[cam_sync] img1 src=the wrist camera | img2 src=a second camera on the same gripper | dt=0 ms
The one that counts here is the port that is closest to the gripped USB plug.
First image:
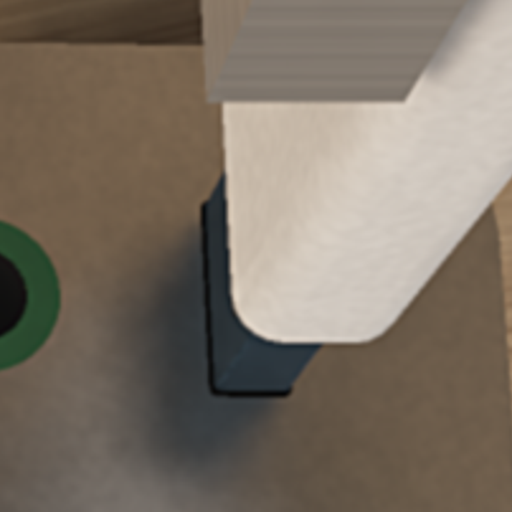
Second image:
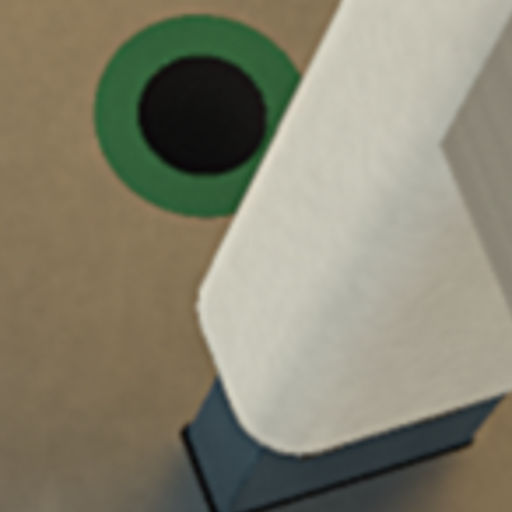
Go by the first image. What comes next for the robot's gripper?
It's lined up and straight, so slide it straight in.
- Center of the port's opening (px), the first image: (245, 298)
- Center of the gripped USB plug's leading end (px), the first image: (246, 296)
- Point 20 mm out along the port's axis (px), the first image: (354, 132)
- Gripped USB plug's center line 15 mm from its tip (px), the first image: (323, 176)
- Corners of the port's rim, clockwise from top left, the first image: (199, 200), (281, 201), (292, 398), (209, 397)
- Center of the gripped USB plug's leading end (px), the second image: (329, 434)
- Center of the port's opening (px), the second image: (327, 435)
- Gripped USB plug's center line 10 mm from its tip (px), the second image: (393, 336)
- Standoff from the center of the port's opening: 0 mm
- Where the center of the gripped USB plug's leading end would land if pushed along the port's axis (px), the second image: (328, 435)
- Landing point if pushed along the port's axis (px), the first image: (246, 297)
